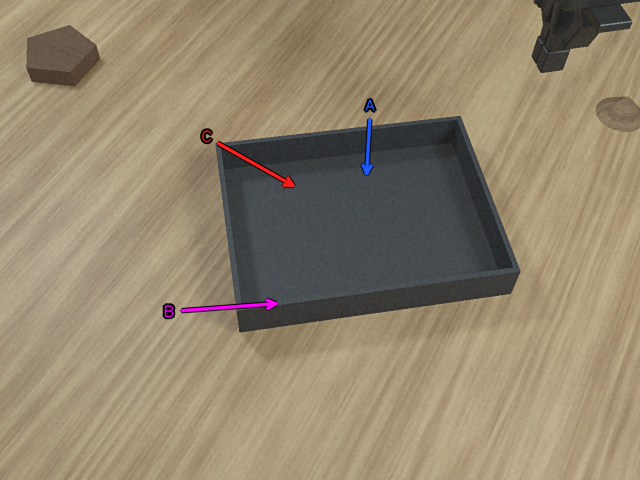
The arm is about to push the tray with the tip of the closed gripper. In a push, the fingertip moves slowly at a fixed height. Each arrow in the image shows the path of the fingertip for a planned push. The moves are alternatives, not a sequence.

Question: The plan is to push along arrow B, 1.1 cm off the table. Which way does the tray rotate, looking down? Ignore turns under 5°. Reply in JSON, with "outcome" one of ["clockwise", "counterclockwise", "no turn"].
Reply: {"outcome": "counterclockwise"}

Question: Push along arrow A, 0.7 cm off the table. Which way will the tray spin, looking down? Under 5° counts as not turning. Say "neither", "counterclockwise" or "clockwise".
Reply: neither
